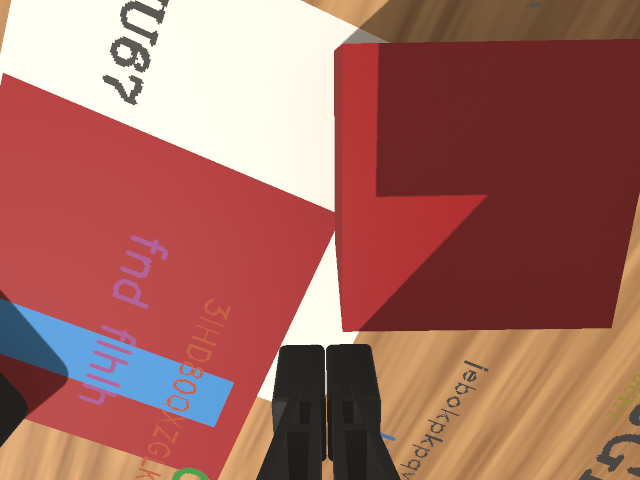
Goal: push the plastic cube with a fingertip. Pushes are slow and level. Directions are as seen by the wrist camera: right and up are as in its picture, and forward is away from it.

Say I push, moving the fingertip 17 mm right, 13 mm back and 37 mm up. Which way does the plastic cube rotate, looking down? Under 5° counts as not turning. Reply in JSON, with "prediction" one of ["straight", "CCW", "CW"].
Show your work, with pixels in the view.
The push goes from (325, 372) to (424, 176).
In the view, it goes mostly up.
The center of mass is at (453, 169).
The push's line passes left of the center of mass.
Pushing up, left of the center of mass, turns it clockwise.
Answer: {"prediction": "CW"}
